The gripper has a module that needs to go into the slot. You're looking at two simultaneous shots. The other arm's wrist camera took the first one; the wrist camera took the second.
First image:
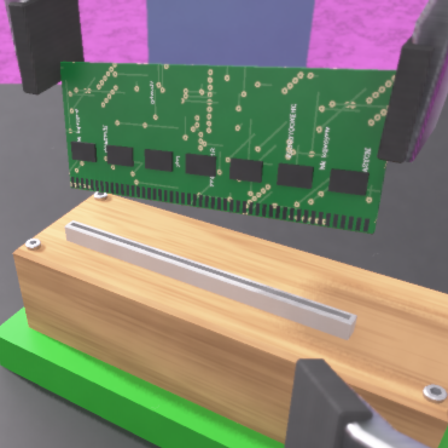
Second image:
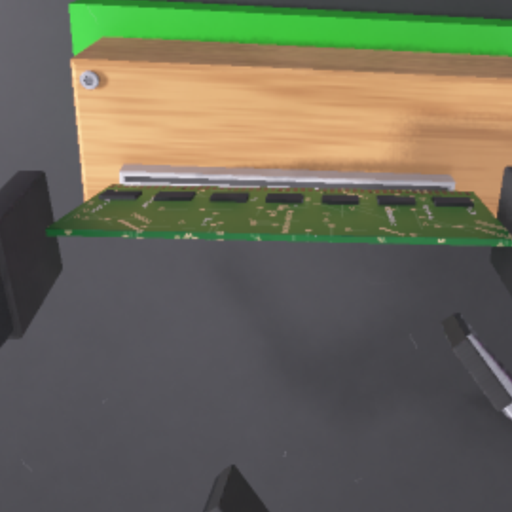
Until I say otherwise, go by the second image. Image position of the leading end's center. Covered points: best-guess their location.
(290, 190)

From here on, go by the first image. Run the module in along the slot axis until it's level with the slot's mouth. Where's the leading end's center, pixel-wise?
(201, 255)

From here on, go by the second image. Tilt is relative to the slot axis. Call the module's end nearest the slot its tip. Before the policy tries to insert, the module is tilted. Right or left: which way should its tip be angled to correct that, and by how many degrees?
Left, 5 degrees

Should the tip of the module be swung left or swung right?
It should be swung left.

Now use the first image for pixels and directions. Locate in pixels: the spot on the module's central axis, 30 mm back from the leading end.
(205, 100)

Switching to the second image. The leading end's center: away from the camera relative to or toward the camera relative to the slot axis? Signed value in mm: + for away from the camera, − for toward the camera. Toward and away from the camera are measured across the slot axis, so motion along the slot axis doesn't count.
-5.9

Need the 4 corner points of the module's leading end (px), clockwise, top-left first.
(120, 184), (463, 190), (462, 196), (121, 189)

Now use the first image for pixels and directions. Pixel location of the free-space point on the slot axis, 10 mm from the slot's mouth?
(194, 237)

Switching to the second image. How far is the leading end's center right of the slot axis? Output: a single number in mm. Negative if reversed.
-0.2

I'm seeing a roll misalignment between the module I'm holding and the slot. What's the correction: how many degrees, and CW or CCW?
3° CW

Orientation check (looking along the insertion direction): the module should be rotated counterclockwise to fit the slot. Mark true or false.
False

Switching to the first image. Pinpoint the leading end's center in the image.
(203, 207)

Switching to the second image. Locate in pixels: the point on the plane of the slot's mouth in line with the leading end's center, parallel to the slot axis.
(289, 166)

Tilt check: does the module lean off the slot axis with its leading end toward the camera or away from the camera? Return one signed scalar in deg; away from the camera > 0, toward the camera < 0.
10

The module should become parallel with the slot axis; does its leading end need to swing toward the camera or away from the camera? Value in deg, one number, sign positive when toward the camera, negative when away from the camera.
10

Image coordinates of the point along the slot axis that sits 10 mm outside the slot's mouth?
(291, 198)

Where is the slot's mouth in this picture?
(290, 184)

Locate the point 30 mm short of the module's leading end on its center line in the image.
(280, 224)

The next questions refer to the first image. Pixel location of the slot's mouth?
(194, 264)
